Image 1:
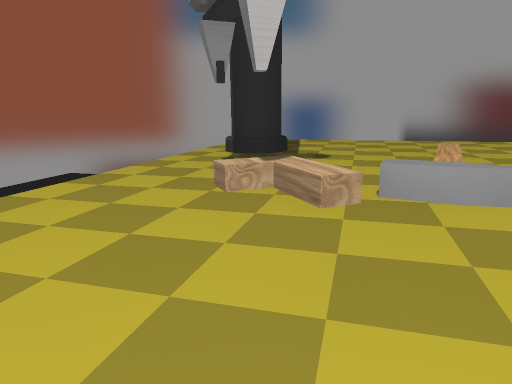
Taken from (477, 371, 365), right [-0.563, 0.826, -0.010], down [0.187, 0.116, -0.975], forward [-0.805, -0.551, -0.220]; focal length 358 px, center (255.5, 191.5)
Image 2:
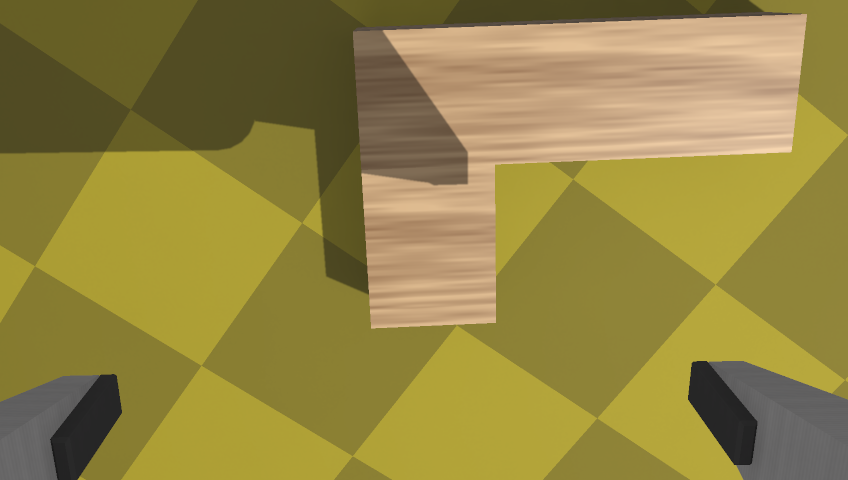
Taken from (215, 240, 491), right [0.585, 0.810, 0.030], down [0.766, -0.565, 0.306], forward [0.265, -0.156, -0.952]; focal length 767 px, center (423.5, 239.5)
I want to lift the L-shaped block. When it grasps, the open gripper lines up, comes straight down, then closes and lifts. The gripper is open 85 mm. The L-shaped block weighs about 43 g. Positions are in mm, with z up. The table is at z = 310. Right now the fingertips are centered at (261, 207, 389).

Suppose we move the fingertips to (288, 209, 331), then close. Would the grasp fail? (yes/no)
yes

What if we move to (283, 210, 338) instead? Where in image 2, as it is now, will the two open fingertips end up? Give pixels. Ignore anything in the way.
(283, 344) and (668, 336)

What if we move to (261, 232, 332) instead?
(297, 201) and (692, 194)

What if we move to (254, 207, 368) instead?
(134, 303) and (626, 293)
